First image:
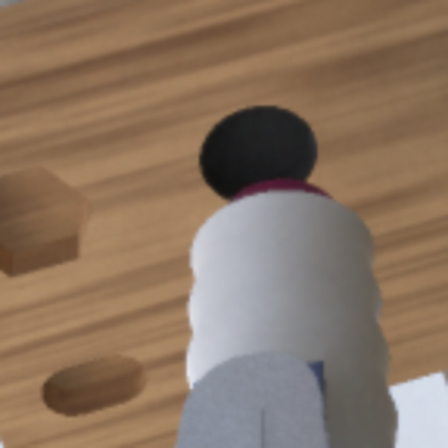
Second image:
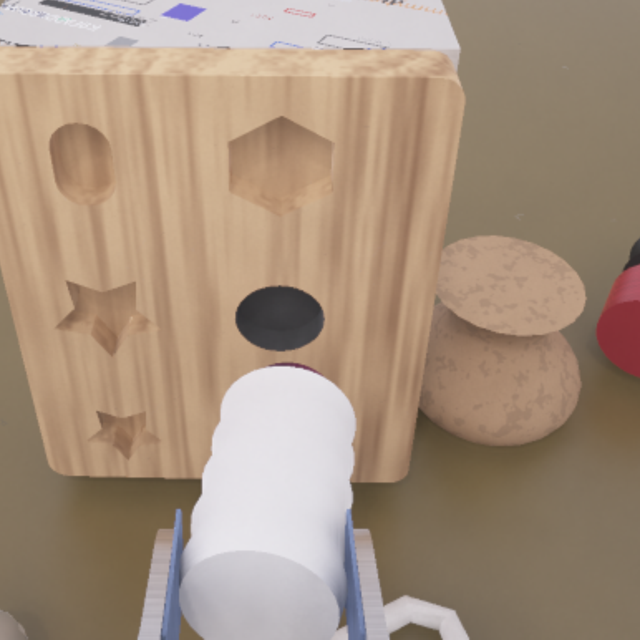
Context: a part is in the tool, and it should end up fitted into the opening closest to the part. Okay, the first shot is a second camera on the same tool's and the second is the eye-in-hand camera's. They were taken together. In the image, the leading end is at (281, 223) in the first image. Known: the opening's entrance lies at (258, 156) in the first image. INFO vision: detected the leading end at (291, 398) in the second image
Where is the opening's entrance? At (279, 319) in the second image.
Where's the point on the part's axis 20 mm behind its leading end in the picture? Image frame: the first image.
(286, 330)

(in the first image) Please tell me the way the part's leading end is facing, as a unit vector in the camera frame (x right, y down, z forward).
[-0.03, -0.55, 0.83]

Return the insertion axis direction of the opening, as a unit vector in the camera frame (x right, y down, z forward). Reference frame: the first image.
[-0.16, -0.43, 0.89]

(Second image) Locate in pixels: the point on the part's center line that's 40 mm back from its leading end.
(265, 560)

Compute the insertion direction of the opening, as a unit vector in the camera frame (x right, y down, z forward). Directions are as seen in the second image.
[0.03, -0.57, 0.82]

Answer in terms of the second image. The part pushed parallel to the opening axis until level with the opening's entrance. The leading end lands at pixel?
(291, 323)

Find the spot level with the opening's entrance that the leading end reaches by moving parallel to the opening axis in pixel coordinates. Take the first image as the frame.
(261, 142)

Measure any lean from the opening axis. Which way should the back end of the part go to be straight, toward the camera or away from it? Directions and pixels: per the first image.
Toward the camera, by 6°.

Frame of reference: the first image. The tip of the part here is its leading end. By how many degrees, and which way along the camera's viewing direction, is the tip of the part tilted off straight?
6° toward the camera

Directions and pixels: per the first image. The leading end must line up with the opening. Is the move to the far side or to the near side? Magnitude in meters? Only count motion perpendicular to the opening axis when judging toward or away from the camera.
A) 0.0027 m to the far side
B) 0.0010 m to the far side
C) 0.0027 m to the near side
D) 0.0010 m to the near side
A

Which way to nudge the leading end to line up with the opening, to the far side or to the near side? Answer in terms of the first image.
Far side

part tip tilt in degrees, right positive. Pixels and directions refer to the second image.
6

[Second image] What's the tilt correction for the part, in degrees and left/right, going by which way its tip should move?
6° left
